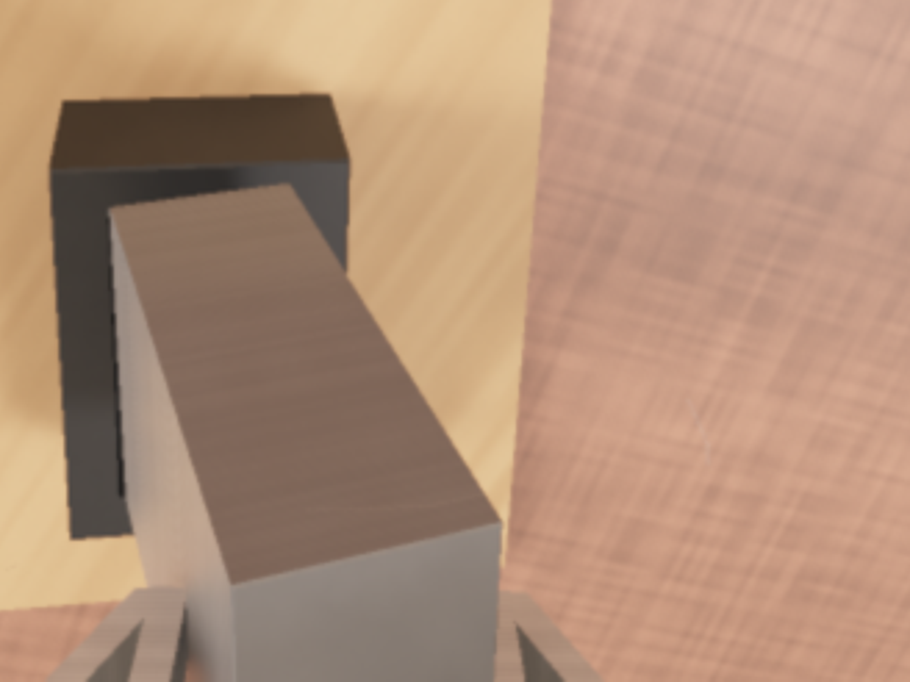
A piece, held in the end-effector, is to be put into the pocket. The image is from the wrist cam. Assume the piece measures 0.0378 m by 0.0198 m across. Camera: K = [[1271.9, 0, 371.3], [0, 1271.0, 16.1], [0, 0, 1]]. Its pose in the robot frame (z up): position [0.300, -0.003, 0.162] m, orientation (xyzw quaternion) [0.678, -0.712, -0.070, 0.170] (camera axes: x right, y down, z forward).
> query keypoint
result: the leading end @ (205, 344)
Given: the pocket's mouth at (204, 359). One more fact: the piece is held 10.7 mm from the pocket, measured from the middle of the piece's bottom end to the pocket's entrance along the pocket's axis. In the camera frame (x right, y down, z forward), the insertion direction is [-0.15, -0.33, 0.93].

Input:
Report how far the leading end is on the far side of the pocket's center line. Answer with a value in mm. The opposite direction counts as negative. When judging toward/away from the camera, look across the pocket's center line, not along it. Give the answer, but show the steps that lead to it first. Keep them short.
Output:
Leading end at (205, 344), pocket at (204, 359)
Gap along the axis ≈ 10.7 mm
Pushed straight in, it lands at (203, 294)
Its miss has a component of 64.4 px toward the camera
Scale that way ≈ 7.0 px/mm
Offset = 64.4 / 7.0 = 9.2 mm
Answer: -9.2
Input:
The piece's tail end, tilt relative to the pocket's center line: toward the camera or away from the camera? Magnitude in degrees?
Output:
Toward, 1°
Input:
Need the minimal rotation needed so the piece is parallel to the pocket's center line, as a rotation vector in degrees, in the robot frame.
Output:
[-10, -1, 0]
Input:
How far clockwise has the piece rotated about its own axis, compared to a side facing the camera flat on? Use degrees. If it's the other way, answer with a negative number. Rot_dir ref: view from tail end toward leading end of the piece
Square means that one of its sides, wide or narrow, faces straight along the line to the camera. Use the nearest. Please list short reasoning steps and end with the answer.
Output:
Across its leading end, its midline runs from (118, 359) to (289, 330)
Square to the camera, that would run from (123, 380) to (286, 309)
So it's rolled about 16° clockwise
Answer: 16
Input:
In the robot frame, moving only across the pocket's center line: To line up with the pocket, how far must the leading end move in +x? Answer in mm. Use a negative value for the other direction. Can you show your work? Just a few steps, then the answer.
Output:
Move right ≈ -0.2 mm, along [-0.03, -1.00, 0.00]
Move away from the camera ≈ 9.2 mm, along [-1.00, 0.03, 0.00]
x: -0.2 × -0.03 + 9.2 × -1.0 = -9.2 mm
Answer: -9.2
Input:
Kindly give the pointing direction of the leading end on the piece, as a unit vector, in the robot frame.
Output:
[-0.01, 0.18, -0.98]
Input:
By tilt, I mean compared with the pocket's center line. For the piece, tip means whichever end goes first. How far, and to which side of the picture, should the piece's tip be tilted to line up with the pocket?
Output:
10° to the right
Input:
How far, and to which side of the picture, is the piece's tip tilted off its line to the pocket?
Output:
10° to the left
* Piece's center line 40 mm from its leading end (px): (302, 592)
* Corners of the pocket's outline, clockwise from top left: (107, 218), (296, 210), (292, 485), (118, 498)
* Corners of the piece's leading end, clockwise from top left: (109, 207), (288, 182), (290, 465), (126, 499)
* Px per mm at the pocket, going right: 8.1
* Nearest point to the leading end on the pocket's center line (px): (206, 412)
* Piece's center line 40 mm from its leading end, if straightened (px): (218, 613)
